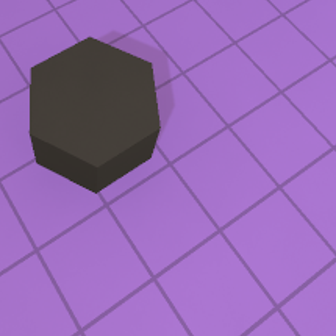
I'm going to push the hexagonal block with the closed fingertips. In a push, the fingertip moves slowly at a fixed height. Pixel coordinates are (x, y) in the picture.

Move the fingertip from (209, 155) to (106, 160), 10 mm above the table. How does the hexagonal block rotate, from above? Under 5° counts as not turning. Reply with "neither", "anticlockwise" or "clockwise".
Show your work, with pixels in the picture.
In the picture, it goes mostly left.
The center of mass is at (92, 114).
The push's line passes below the center of mass.
Pushing left, below the center of mass, turns it clockwise.
Answer: clockwise
